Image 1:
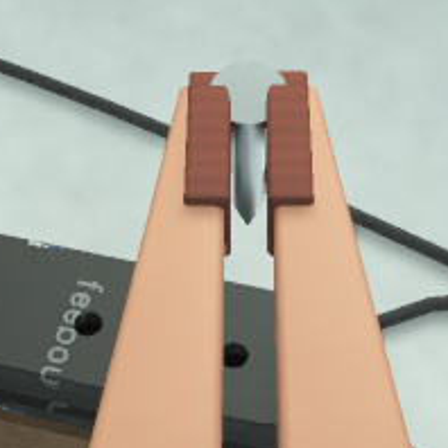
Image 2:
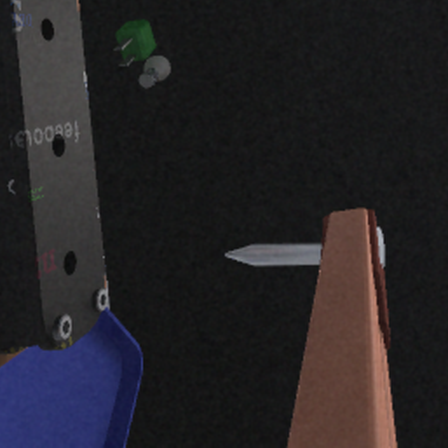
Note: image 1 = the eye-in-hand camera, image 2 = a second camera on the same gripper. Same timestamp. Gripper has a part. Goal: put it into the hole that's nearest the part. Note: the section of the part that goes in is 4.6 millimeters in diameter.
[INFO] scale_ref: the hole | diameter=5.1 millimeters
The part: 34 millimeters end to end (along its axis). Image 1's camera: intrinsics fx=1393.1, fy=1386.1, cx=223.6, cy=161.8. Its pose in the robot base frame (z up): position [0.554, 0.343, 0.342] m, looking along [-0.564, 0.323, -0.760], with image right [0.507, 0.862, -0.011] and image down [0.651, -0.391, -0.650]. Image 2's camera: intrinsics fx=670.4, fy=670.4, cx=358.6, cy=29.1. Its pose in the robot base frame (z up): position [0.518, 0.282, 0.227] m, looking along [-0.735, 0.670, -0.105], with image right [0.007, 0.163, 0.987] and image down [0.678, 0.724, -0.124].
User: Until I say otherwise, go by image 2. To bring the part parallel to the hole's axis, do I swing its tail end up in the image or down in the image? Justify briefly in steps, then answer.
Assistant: Tip at [225, 254]
20 mm back along its center line: [313, 253]
If it were straight, that would be at [316, 246]
The difference has a component of 6.8 px down in the image
At about 4.99 px/mm, that's 6.8 / 4.99 = 1.4 mm
Its tail end leans asin(1.4 / 20) = 4° that way, so its tip points up in the image
Answer: Up
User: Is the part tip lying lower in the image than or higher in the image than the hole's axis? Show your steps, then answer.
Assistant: Tip at [225, 254], hole at [70, 262]
Gap along the axis ≈ 34.3 mm
Pushed straight in, it lands at [75, 268]
Its miss has a component of 6.2 px down in the image
Scale that way ≈ 4.81 px/mm
Offset = 6.2 / 4.81 = 1.3 mm
Answer: Lower
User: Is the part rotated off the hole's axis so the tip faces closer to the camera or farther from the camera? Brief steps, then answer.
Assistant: Tip at [225, 254]
20 mm back along its center line: [313, 253]
If it were straight, that would be at [316, 246]
The difference has a component of 2.3 px closer to the camera
At about 0.95 px/mm, that's 2.3 / 0.95 = 2.4 mm
Its tail end leans asin(2.4 / 20) = 7° that way, so its tip points farther from the camera
Answer: Farther
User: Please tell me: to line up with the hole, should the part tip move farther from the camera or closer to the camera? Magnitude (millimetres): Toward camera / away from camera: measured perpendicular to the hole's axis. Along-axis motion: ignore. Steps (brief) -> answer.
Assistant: Image 2: tip at [225, 254], hole at [70, 262]
Image 1: tip at [247, 223], hole at [233, 355]
Let g be the gap along the axis, d the offset away from image 2's camera, and s the offset downward in image 2
s ≈ 1.3 mm
In image 2 it looks 30.9 mm out along the axis: 0.87 g + 0.5 d = 30.9
In image 1 it looks 2.3 mm across the axis (right is positive): 0.49 d + 0.87 s = 2.3
Solving: g = 34.1 mm, d = 2.4 mm
Answer: Closer, 2.4 mm
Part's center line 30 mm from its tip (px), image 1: [248, 109]
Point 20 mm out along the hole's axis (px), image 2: [157, 254]
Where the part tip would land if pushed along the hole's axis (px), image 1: [247, 348]
